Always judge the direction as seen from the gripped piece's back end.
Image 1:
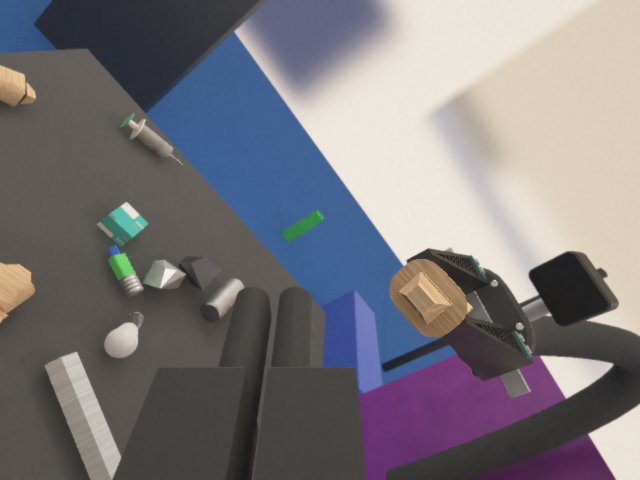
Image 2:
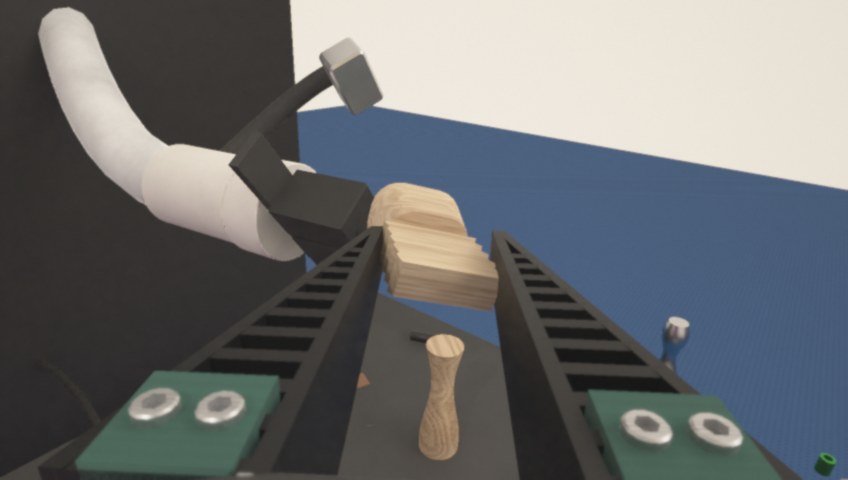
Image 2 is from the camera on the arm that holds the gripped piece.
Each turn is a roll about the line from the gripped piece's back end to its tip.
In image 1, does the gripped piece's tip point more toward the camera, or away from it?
toward
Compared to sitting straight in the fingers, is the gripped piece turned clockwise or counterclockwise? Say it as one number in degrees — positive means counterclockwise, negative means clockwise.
-14
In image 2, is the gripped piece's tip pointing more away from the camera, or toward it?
away
